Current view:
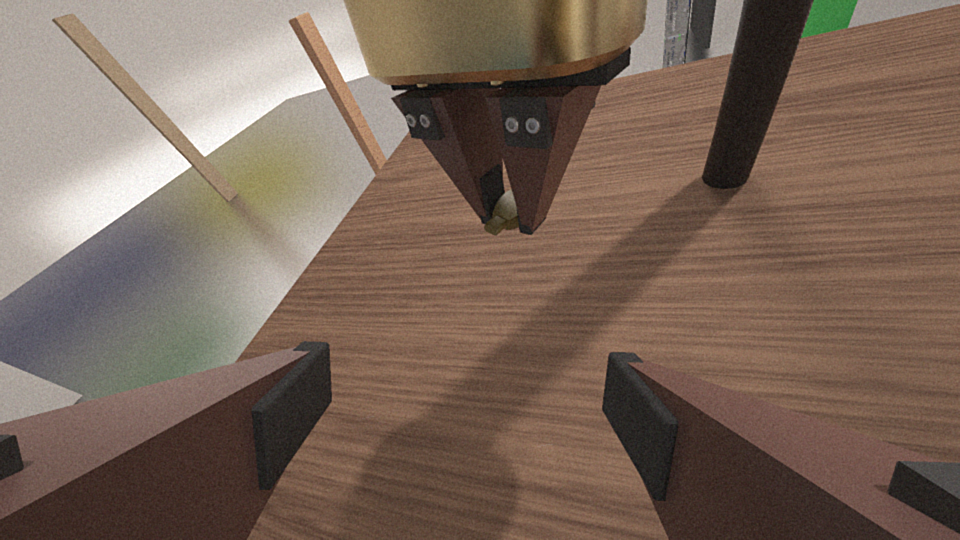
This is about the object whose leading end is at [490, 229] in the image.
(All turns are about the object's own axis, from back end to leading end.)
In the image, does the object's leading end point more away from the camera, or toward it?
Toward
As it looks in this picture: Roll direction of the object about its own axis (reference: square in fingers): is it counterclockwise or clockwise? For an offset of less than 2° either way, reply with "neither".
Clockwise
